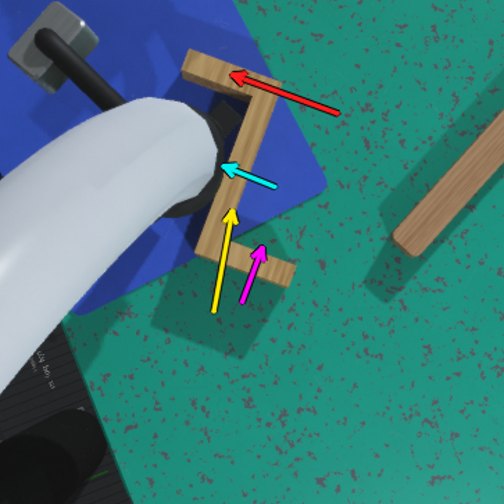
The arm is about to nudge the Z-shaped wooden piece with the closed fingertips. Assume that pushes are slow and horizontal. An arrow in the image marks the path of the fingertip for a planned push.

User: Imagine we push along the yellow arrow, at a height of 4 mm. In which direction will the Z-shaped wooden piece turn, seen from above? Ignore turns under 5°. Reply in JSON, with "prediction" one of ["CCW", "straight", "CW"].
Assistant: {"prediction": "straight"}

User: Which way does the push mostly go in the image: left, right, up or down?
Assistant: up

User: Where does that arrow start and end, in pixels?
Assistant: From [213, 311] to [232, 211]
